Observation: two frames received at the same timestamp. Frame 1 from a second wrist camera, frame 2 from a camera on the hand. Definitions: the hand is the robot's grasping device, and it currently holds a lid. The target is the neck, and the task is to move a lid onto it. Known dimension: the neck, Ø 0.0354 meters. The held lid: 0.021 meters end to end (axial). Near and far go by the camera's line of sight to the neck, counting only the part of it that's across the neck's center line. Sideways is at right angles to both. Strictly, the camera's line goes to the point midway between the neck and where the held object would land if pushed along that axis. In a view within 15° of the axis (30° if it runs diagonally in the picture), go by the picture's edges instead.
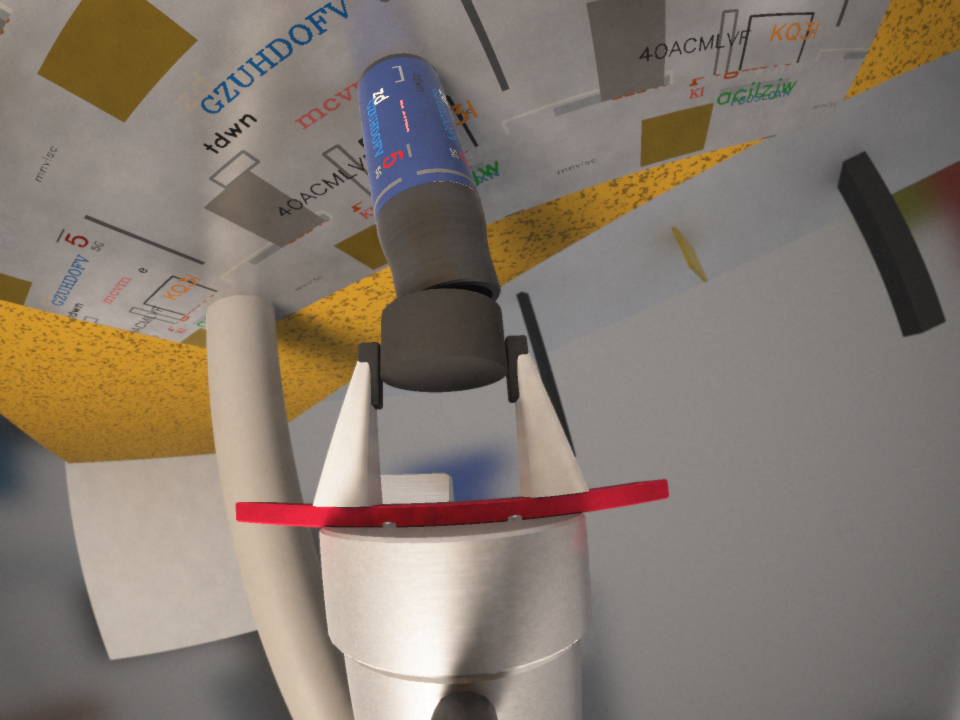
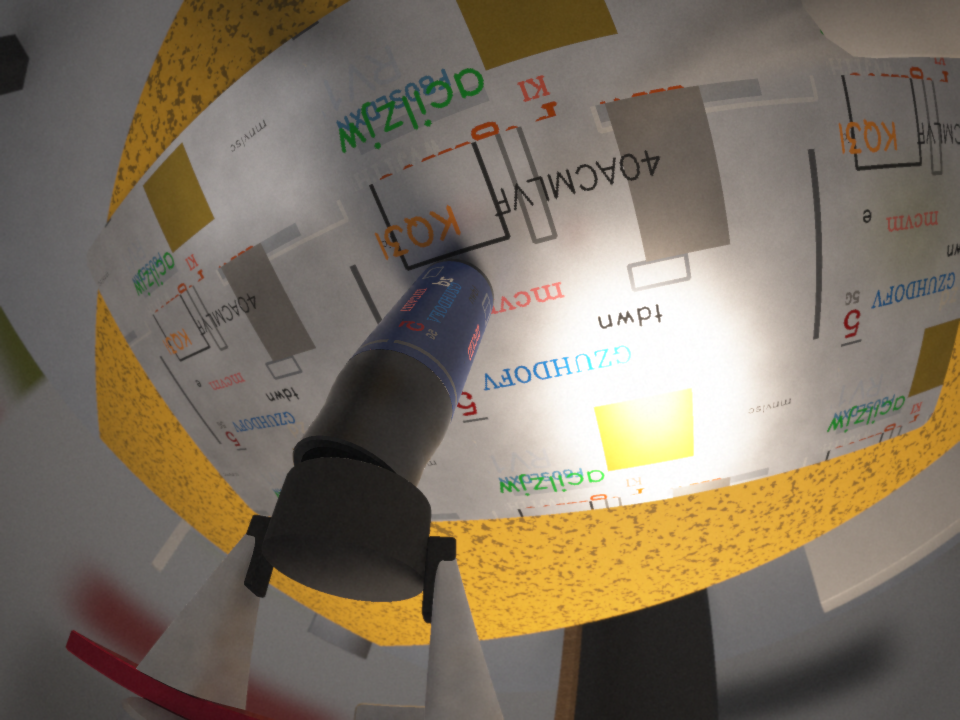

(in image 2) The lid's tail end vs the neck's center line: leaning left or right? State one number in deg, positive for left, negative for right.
-11
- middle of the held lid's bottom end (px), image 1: (441, 316)
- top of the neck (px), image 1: (451, 305)
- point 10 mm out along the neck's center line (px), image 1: (458, 332)
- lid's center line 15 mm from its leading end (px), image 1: (443, 359)
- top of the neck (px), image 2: (347, 485)
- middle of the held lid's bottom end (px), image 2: (356, 503)
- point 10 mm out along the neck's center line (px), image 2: (332, 513)
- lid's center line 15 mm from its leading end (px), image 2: (345, 553)
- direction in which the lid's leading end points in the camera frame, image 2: [0.01, -0.61, 0.79]
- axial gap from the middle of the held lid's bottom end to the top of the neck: 4.0 mm
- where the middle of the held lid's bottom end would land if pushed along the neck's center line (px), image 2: (362, 492)
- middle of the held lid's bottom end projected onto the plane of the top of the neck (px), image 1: (439, 306)
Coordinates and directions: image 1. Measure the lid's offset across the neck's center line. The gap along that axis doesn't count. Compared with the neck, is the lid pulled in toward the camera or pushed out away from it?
Pulled in
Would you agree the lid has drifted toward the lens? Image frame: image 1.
Yes
